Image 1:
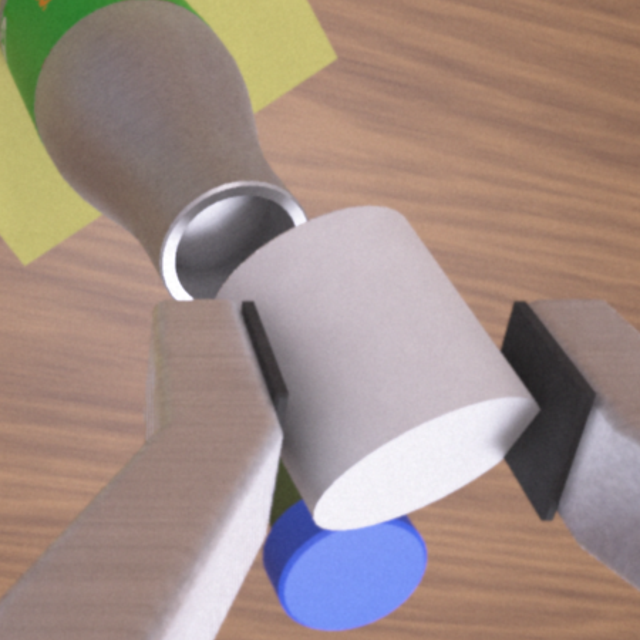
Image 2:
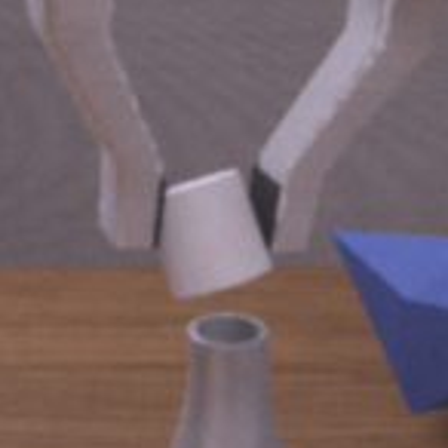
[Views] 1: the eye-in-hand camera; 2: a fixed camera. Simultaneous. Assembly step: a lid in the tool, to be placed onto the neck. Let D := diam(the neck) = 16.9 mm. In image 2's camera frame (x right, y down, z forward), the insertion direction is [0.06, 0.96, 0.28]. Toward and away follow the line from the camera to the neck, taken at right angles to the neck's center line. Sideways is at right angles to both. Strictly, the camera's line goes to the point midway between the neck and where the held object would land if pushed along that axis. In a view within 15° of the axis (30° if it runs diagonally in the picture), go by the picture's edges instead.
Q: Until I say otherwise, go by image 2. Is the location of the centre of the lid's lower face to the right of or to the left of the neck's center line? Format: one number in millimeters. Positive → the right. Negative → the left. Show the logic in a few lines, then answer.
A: Leading end at [223, 283], neck at [228, 329]
Gap along the axis ≈ 12.7 mm
Pushed straight on, it lands at [223, 338]
Its miss has a component of 4.9 px to the left
Scale that way ≈ 4.79 px/mm
Offset = 4.9 / 4.79 = 1.0 mm
Answer: -1.0

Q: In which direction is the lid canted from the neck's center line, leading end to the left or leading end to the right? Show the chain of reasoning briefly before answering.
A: Leading end at [223, 283]
20 mm back along its center line: [192, 192]
If it were straight, that would be at [223, 194]
The difference has a component of 31.1 px to the left
At about 4.88 px/mm, that's 31.1 / 4.88 = 6.4 mm
Its tail end leans asin(6.4 / 20) = 19° that way, so its leading end points to the right
Answer: right

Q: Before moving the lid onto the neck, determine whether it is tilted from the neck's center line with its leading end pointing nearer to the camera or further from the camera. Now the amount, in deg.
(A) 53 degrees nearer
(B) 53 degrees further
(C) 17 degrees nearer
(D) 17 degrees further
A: C

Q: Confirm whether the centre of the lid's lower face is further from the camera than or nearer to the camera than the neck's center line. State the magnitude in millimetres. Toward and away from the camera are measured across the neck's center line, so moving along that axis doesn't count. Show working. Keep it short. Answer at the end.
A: Image 2: leading end at [223, 283], neck at [228, 329]
Image 1: leading end at [307, 278], neck at [236, 253]
Let g be the gap along the axis, d the offset away from image 2's camera, and s the offset to the right in image 2
s ≈ -1.0 mm
In image 2 it looks 9.6 mm out along the axis: 0.91 g + 0.42 d = 9.6
In image 1 it looks 4.3 mm across the axis (right is positive): -0.82 d - 0.57 s = 4.3
Solving: g = 12.6 mm, d = -4.5 mm
Answer: nearer, 4.5 mm
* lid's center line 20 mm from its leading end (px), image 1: [415, 451]
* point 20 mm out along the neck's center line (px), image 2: [228, 242]
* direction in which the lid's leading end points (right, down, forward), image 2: [0.31, 0.95, -0.08]
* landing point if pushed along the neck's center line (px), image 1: [263, 219]

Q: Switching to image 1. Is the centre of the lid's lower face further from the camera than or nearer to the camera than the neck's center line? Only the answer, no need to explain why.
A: nearer
